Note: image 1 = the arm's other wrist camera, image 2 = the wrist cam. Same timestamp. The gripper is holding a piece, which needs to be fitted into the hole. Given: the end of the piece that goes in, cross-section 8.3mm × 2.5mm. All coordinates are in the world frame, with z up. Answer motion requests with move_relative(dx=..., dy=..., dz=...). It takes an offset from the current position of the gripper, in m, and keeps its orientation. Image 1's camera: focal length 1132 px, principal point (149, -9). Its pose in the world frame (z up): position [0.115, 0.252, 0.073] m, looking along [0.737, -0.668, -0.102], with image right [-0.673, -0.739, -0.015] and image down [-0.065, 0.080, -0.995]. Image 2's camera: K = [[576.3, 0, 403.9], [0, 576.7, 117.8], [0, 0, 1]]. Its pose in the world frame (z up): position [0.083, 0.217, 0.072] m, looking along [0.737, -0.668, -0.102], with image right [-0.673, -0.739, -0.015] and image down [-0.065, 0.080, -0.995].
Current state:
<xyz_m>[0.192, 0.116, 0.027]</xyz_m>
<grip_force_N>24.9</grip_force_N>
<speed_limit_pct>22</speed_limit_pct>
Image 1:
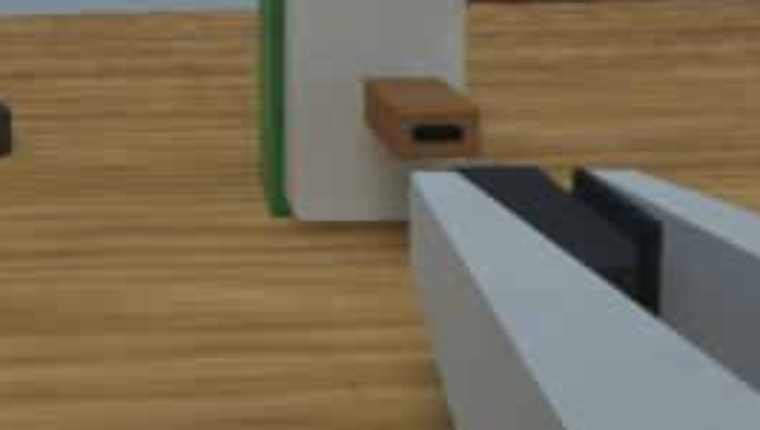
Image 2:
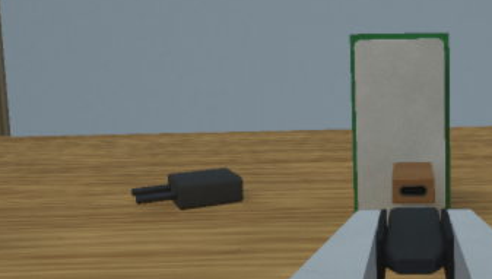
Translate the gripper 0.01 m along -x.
move_relative(dx=-0.010, dy=0.000, dz=0.000)

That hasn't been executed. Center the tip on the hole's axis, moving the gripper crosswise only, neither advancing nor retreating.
move_relative(dx=0.000, dy=0.000, dz=0.000)
